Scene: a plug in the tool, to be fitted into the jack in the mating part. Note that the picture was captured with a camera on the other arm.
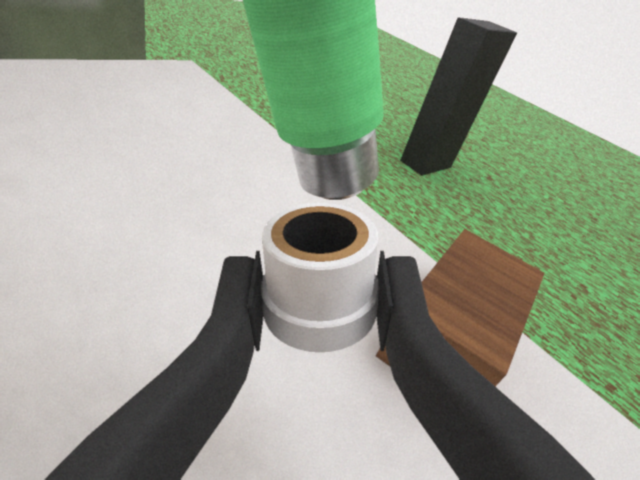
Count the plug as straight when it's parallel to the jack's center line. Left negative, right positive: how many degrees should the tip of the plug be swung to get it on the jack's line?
-9.6°

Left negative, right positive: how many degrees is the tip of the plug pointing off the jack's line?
9.6°

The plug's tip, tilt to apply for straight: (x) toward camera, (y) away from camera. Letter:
x

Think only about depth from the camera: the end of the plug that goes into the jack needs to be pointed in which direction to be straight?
Toward the camera
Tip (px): x=340, y=183
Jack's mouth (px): x=319, y=231
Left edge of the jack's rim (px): x=282, y=230
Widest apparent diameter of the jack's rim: 75 px
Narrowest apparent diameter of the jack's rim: 42 px
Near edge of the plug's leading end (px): x=341, y=199
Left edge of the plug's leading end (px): x=313, y=186
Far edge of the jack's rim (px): x=320, y=211
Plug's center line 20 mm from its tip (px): x=324, y=87
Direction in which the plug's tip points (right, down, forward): [0.17, 0.73, 0.66]
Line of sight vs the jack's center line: 55.7 degrees
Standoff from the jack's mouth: 13 mm
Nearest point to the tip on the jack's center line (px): x=319, y=180
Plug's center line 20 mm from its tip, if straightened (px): x=343, y=81
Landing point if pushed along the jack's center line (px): x=338, y=234
